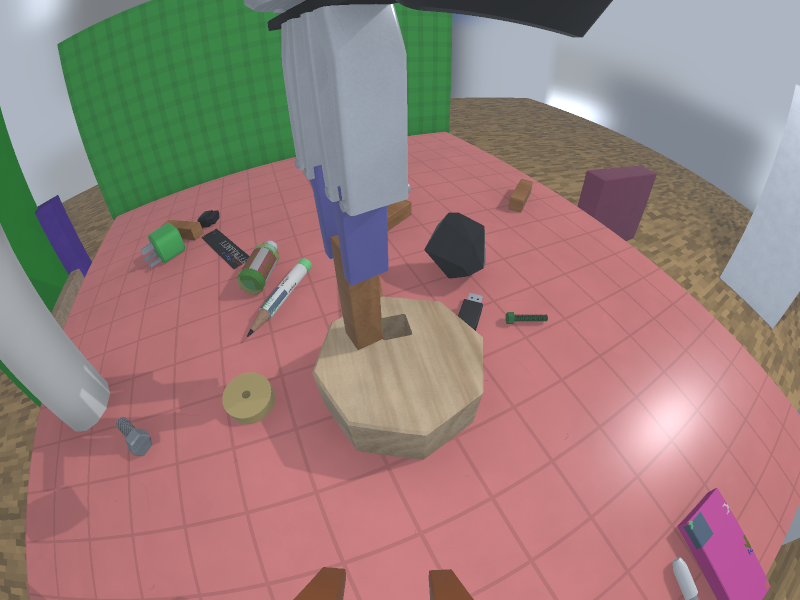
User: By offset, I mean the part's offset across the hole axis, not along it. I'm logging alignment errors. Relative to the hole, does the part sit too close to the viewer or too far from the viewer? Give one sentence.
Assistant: It sits too close to the viewer.

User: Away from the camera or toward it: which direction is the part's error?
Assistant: Toward the camera.

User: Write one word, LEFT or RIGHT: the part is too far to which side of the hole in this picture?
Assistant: LEFT

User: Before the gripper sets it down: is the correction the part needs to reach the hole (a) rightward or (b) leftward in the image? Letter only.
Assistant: a

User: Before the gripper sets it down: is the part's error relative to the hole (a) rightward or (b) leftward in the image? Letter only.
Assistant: b

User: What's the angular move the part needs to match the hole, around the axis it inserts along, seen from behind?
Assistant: 18 degrees clockwise

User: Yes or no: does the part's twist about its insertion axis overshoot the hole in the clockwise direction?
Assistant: No
